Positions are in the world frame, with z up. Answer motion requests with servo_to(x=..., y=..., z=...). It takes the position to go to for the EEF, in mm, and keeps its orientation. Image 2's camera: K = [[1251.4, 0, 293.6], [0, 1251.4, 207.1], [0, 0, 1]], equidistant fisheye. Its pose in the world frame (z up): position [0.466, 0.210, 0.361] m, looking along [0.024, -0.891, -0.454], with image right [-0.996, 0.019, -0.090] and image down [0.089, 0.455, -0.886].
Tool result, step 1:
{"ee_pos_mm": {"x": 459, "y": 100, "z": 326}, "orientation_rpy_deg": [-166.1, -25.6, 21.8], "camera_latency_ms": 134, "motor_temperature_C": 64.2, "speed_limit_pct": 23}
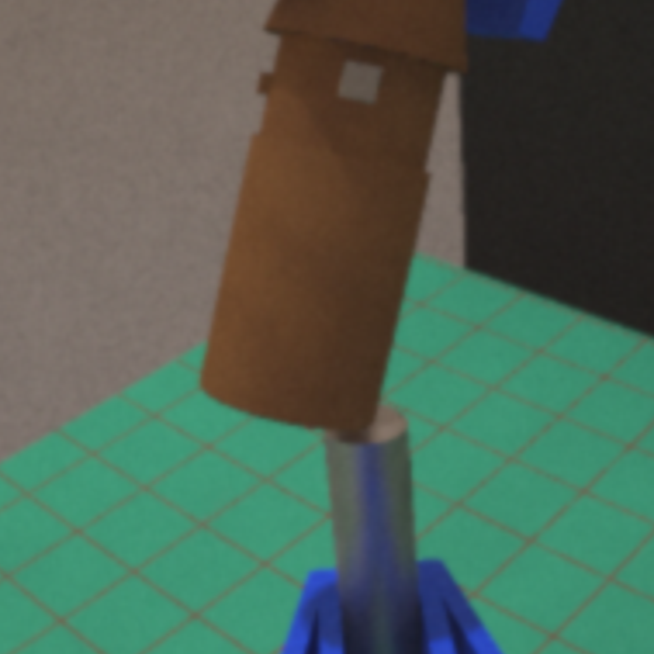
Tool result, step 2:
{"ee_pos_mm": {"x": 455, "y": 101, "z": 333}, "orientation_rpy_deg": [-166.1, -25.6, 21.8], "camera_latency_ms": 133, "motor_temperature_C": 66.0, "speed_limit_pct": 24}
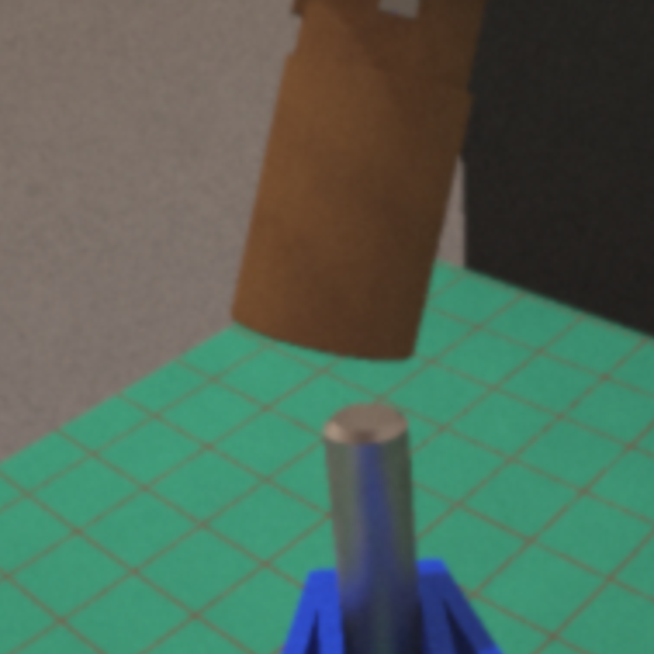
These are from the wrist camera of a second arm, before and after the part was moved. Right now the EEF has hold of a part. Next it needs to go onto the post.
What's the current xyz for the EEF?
{"x": 455, "y": 101, "z": 333}
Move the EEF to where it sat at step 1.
servo_to(x=459, y=100, z=326)
